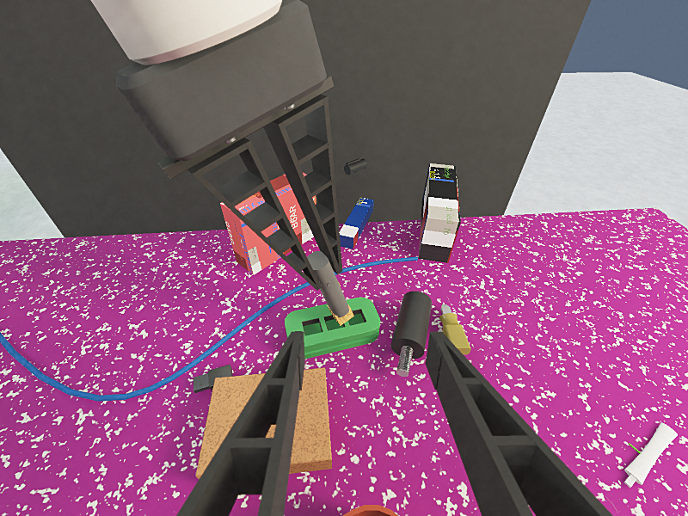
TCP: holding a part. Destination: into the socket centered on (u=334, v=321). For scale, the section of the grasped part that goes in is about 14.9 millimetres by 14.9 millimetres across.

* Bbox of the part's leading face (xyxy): [332, 306, 353, 325]
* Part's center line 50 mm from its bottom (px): [326, 281]
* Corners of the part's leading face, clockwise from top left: [332, 315], [345, 306], [353, 316], [340, 325]
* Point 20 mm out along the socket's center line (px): [334, 307]
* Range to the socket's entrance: 29.6 cm
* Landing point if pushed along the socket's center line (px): [343, 318]
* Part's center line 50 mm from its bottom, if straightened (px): [343, 276]

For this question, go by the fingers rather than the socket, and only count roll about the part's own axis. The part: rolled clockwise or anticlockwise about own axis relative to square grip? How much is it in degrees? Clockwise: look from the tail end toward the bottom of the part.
Clockwise, 6°

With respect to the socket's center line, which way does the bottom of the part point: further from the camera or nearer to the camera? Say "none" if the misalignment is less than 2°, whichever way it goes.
Further

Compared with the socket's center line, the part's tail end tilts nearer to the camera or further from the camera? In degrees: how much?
Nearer, 5°

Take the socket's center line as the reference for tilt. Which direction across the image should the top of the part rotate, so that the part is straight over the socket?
Right

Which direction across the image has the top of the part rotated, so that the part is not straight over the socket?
Left

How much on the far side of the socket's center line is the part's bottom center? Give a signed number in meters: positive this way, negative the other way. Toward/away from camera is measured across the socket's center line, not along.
0.004

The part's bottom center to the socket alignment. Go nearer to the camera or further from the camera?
Nearer

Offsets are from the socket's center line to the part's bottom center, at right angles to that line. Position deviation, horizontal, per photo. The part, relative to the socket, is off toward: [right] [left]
Right

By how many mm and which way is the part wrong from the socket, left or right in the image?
8 mm right

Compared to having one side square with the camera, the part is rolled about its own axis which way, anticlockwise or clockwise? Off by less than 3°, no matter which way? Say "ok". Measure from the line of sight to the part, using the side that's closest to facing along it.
Anticlockwise

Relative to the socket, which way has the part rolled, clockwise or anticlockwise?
Anticlockwise
